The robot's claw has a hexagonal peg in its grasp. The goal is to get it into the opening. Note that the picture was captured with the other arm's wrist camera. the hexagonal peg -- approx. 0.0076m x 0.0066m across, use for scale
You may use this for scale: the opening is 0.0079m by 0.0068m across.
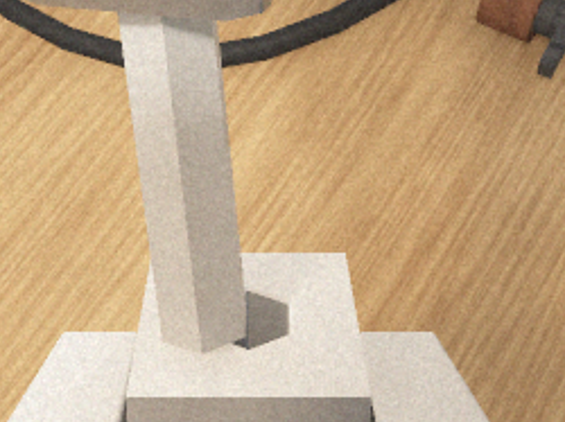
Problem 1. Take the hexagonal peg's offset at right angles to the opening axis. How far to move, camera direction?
2.3 mm away from the camera.
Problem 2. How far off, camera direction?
2.3 mm too close to the camera.
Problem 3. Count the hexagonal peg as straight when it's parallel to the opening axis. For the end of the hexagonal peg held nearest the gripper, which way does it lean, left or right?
left
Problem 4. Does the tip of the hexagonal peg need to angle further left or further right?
Further left
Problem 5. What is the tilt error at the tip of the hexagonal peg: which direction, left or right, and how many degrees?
Right, 5°
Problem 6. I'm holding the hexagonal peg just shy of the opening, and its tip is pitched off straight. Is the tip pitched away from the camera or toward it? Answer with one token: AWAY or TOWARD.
TOWARD
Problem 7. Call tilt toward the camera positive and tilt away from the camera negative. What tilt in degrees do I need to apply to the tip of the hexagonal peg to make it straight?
-3°
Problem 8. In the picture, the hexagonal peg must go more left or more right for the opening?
More right
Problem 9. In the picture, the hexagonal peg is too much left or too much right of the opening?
Too much left
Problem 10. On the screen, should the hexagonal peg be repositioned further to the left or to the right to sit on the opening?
It should be repositioned further to the right.
